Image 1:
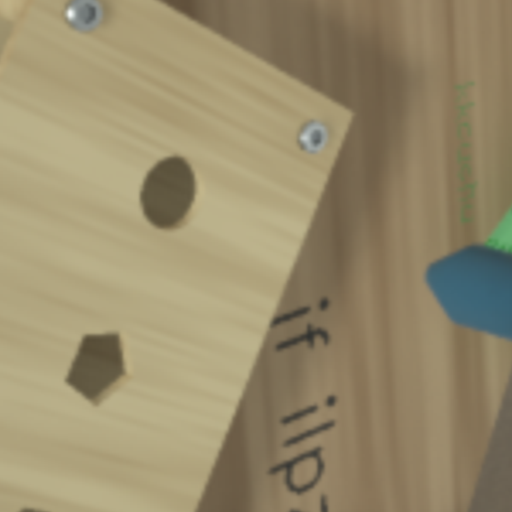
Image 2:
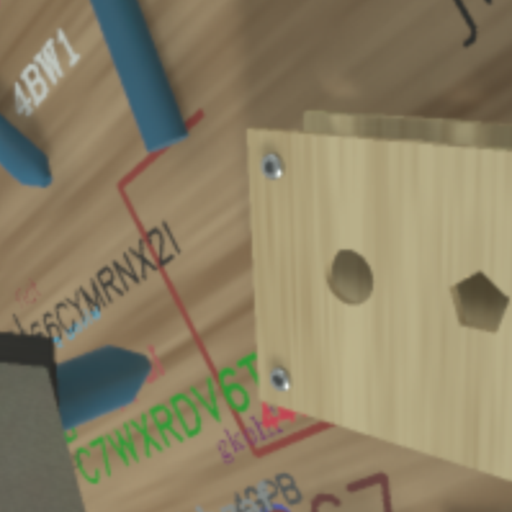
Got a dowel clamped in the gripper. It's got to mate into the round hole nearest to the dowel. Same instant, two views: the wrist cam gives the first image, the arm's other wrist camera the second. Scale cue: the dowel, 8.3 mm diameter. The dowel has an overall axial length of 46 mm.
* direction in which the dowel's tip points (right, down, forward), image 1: [-0.79, -0.19, 0.58]
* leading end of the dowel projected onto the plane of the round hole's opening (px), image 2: [351, 275]
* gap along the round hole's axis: 44 mm
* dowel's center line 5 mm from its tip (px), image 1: [471, 284]
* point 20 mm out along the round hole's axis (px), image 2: [261, 314]
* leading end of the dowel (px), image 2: [144, 364]
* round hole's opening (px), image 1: [173, 193]
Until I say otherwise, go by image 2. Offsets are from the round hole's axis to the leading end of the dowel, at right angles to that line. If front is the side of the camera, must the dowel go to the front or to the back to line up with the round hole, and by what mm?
To the back, 1 mm.
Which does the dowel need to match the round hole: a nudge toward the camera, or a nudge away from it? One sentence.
It needs a nudge away from the camera.
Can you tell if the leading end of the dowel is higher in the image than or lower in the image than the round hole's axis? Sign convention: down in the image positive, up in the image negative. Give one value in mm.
0
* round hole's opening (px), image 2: [349, 277]
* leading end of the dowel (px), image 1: [435, 274]
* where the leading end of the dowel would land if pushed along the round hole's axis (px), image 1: [173, 198]
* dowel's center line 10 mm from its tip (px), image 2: [87, 386]
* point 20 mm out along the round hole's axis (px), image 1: [282, 224]
